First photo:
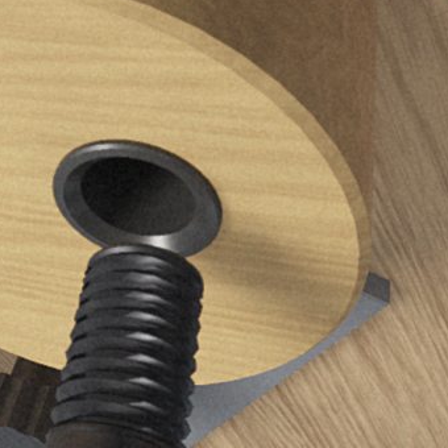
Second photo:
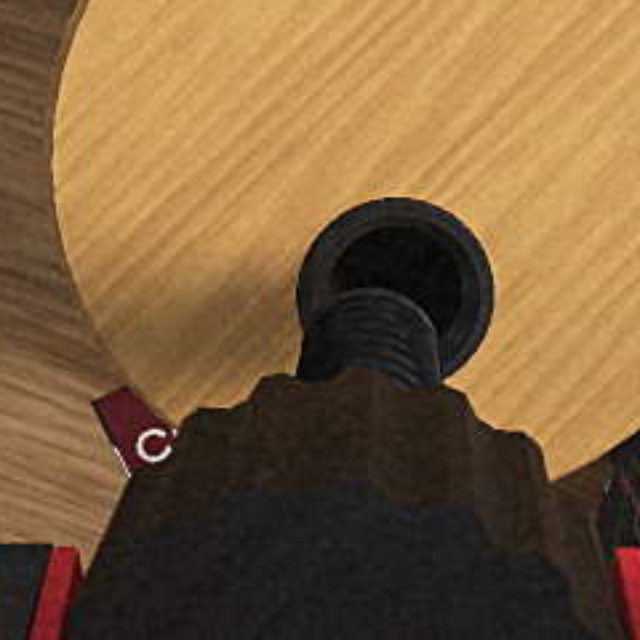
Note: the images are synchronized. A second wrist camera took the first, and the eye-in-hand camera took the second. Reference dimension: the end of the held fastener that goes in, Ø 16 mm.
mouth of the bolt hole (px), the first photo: (133,208)
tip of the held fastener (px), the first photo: (144,274)
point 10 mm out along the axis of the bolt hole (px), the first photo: (115,266)
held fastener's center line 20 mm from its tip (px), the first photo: (119,426)
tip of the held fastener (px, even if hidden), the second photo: (372,352)
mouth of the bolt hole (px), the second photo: (396,299)
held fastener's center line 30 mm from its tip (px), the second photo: (358,530)
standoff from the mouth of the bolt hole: 9.6 mm
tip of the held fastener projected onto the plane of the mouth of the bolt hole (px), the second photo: (366,313)
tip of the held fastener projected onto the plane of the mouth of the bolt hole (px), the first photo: (160,218)
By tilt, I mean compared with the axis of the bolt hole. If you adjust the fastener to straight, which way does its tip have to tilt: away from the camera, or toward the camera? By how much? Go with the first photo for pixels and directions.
Away from the camera, 2.8 degrees
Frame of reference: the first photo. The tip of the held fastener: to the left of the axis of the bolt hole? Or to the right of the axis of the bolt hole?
right
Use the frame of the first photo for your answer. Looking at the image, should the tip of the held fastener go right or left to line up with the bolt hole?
left
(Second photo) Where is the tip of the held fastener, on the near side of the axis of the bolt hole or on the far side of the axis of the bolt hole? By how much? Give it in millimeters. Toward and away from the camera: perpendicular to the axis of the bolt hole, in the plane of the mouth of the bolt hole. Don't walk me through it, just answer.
far side, 1.1 mm
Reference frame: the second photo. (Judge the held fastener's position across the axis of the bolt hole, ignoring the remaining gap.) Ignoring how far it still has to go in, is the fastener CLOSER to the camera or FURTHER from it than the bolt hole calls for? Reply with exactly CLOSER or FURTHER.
FURTHER
